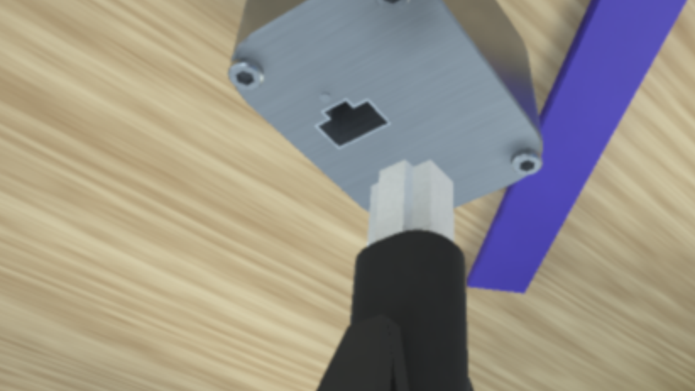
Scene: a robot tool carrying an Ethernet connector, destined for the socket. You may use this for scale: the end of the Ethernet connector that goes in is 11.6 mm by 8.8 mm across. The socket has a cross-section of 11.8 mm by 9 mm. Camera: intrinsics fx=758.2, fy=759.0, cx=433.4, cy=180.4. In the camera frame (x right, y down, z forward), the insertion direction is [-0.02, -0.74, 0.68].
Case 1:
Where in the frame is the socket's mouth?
(352, 124)
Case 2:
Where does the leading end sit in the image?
(412, 182)
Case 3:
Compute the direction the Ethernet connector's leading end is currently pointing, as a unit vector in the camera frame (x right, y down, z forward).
[0.00, -0.76, 0.65]
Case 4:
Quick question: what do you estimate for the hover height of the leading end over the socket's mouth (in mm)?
22.7
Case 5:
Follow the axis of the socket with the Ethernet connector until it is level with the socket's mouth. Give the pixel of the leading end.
(412, 91)
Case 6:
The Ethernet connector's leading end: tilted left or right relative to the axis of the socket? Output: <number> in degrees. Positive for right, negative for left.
1
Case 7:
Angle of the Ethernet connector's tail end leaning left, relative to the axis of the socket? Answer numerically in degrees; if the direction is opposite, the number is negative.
1
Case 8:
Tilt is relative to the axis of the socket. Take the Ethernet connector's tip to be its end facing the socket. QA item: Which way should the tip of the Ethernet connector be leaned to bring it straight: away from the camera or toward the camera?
The tip should be leaned 2° away from the camera.
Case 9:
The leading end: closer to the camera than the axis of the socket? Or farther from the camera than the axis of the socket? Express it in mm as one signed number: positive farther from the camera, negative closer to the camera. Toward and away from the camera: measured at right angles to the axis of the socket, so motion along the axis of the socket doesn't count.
-9.0
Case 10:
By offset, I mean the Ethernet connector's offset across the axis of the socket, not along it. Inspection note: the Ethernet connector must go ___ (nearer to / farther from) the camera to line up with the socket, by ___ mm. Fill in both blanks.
Farther from, 9.0 mm
